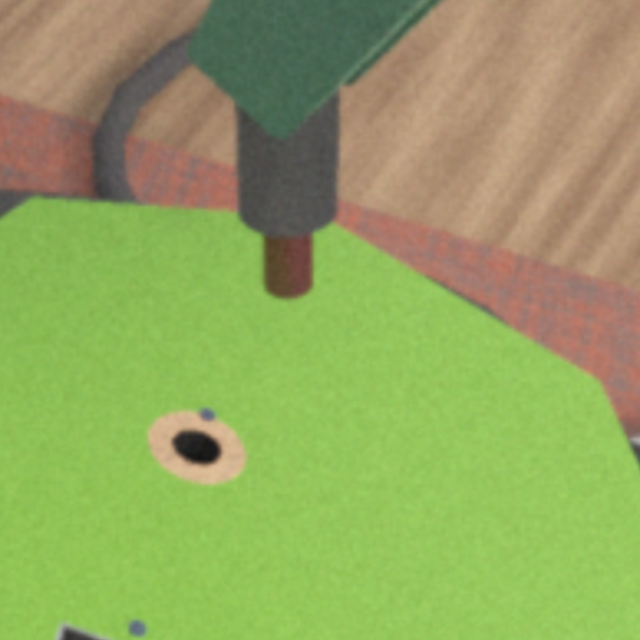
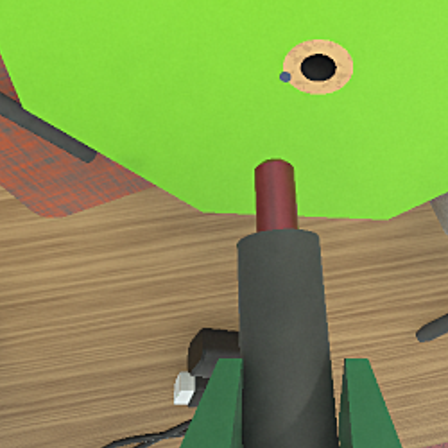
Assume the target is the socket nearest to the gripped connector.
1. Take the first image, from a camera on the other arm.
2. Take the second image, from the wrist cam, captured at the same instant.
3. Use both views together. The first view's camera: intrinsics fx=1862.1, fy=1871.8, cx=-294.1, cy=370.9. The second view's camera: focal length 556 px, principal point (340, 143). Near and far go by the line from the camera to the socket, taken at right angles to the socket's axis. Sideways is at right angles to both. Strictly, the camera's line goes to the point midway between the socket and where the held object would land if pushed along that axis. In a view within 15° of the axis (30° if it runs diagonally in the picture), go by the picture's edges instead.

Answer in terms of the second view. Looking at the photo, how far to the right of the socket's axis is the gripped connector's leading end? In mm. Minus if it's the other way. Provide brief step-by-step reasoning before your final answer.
Leading end at (273, 164), socket at (318, 68)
Gap along the axis ≈ 22.6 mm
Pushed straight in, it lands at (280, 60)
Its miss has a component of 38.0 px to the left
Scale that way ≈ 6.02 px/mm
Offset = 38.0 / 6.02 = 6.3 mm
=> -6.3

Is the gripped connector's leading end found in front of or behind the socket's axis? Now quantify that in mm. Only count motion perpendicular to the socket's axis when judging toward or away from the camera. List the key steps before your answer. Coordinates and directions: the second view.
The second view: leading end at (273, 164), socket at (318, 68)
The first view: leading end at (288, 290), socket at (196, 447)
Let g be the gap along the axis, d the offset away from the second view's camera, and s the offset to the right in the second view
s ≈ -6.3 mm
In the second view it looks 13.2 mm out along the axis: 0.64 g + 0.77 d + 0.04 s = 13.2
In the first view it looks 3.2 mm across the axis (right is positive): -0.95 d - 0.31 s = 3.2
Solving: g = 22.6 mm, d = -1.3 mm
=> in front, 1.3 mm

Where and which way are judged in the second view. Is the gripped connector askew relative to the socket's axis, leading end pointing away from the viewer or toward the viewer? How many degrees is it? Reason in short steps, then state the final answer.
If it were straight, the gripped connector would be seen about 50° from end-on
It's seen about 66° from end-on
Its back end leans 66 - 50 = 16° away from the viewer, so its leading end points toward the viewer
=> toward, 16°

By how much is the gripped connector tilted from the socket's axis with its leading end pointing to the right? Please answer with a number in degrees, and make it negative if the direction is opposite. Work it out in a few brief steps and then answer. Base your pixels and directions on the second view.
Leading end at (273, 164)
30 mm back along its center line: (288, 403)
If it were straight, that would be at (259, 389)
The difference has a component of 27.6 px to the right
At about 9.32 px/mm, that's 27.6 / 9.32 = 3.0 mm
Its back end leans asin(3.0 / 30) = 6° that way, so its leading end points to the left
=> -6
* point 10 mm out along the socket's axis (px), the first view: (219, 388)
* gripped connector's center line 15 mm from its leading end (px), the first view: (287, 179)
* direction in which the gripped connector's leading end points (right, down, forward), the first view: [0.19, 0.78, 0.60]
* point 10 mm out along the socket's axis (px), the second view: (318, 109)
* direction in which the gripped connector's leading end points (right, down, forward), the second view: [-0.11, -0.89, 0.44]
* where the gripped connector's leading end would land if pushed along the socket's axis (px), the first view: (233, 427)
